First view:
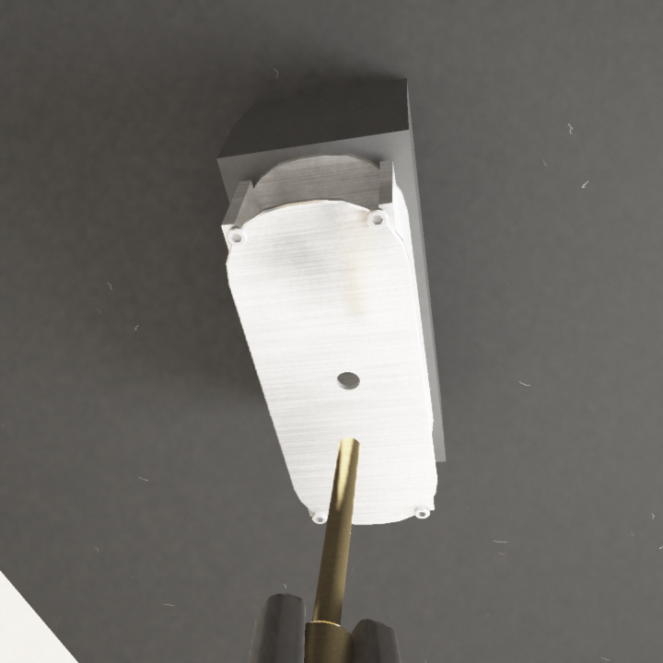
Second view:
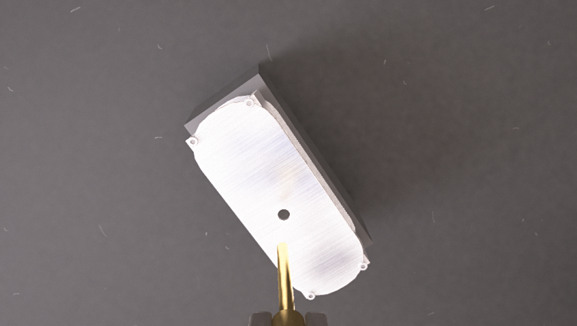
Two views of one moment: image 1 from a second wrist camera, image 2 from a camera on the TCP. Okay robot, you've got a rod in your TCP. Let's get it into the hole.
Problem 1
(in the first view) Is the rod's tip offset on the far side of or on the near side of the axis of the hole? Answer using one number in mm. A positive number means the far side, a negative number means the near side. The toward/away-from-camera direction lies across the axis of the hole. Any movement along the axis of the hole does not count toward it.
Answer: -3.0
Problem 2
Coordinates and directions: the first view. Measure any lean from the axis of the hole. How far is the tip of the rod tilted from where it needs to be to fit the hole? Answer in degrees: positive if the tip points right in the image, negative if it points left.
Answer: +3°
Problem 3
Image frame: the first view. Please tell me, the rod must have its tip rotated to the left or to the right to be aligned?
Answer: To the left.
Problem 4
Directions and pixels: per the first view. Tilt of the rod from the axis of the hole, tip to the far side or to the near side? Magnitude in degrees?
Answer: 1 degree to the far side
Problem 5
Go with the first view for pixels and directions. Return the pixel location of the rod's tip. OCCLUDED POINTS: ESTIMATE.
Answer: (349, 443)
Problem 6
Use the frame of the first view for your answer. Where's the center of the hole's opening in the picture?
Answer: (348, 381)
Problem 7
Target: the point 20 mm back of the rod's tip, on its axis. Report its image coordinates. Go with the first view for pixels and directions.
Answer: (340, 516)
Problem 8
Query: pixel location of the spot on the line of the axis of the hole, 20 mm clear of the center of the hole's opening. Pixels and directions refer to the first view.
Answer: (343, 438)
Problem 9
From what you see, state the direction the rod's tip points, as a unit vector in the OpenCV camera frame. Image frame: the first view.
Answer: [0.12, -0.59, 0.80]
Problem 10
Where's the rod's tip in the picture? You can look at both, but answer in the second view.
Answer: (282, 246)
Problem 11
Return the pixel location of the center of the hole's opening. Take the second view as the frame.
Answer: (283, 214)
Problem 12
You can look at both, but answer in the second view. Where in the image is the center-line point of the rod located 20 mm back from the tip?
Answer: (284, 274)
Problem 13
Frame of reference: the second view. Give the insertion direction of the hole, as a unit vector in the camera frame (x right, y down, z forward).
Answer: [0.00, -0.29, 0.96]
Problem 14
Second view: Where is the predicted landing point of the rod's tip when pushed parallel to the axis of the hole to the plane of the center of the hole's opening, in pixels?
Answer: (283, 221)
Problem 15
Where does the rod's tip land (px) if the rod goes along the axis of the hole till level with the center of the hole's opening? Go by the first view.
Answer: (354, 372)
